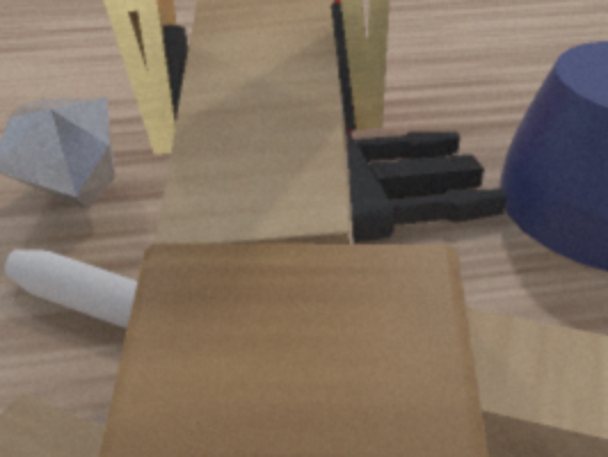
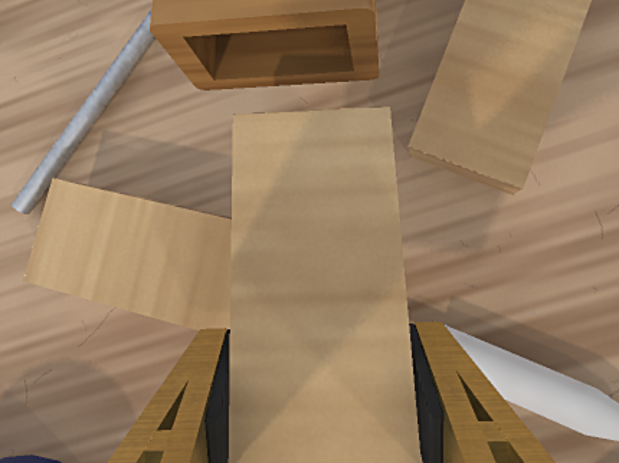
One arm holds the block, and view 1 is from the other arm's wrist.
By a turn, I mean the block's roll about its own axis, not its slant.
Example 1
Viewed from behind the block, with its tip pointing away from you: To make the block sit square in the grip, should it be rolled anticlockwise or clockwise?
clockwise

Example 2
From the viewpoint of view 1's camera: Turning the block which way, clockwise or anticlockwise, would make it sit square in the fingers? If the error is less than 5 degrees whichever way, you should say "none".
none
